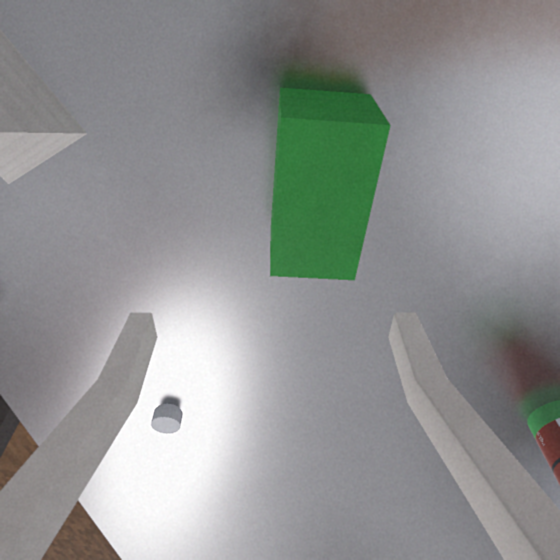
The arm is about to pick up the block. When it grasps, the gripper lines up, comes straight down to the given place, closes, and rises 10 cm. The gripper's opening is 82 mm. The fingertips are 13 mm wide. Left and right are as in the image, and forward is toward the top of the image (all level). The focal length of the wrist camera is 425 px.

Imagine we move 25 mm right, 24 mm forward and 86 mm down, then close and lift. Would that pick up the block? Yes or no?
Yes

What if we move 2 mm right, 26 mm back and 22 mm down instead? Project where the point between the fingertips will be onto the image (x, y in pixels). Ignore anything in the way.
(278, 333)

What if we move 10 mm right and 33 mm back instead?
(298, 386)

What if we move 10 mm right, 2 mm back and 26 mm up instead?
(306, 391)
